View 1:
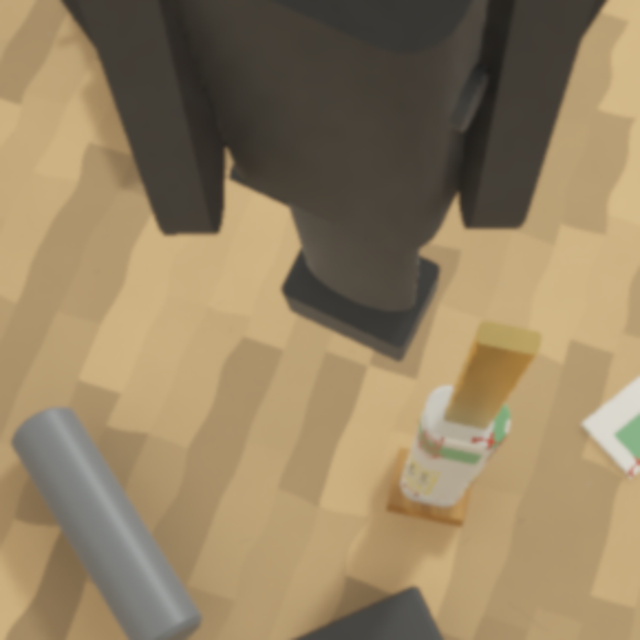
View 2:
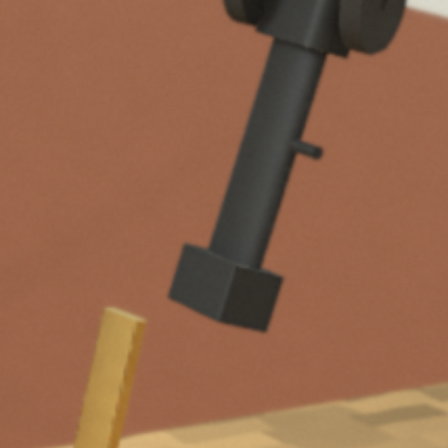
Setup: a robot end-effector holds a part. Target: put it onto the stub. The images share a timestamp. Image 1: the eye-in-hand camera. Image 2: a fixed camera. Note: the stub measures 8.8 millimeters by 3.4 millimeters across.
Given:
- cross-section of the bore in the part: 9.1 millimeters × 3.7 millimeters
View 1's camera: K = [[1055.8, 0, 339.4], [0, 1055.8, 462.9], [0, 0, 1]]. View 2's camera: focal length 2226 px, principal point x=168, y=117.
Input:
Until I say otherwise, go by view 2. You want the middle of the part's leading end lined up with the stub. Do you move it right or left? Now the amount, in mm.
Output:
Left, 16.4 mm
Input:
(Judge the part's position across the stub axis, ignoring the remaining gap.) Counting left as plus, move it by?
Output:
16.4 mm
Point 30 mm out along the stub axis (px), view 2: x=159, y=158
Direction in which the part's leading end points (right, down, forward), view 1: [0.05, 0.07, 1.00]
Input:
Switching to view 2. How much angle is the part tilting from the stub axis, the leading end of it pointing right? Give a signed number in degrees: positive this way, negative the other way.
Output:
-4.7
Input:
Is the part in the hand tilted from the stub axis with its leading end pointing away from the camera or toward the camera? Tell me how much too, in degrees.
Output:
Toward, 3.7°
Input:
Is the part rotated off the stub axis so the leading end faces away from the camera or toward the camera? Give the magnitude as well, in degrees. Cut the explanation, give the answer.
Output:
Toward, 3.7°
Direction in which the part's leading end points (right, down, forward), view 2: [-0.30, 0.95, 0.03]
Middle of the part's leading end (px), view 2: x=216, y=315
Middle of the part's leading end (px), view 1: x=362, y=298
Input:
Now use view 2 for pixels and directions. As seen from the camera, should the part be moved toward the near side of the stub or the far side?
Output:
far
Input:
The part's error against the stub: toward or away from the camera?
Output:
Toward
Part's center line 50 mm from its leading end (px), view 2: x=298, y=50
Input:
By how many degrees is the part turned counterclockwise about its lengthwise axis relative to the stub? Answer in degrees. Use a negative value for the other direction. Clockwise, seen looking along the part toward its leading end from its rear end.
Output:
-13.6
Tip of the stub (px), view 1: x=509, y=337
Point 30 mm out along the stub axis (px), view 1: x=549, y=261
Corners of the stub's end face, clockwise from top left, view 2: x=102, y=307, x=114, y=307, x=148, y=320, x=135, y=320
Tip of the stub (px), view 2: x=125, y=314
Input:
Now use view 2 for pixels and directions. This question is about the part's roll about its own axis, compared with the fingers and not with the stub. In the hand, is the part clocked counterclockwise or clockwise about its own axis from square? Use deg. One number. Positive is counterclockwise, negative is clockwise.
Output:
-26.9
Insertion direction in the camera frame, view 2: [-0.21, 0.97, 0.10]
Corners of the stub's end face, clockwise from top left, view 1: x=480, y=319, x=542, y=332, x=538, y=355, x=475, y=342
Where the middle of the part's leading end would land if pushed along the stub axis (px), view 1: x=362, y=311
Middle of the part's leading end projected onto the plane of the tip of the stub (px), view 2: x=209, y=346
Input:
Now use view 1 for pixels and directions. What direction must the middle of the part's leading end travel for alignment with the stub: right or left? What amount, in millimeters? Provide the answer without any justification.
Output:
Right, 20.7 mm
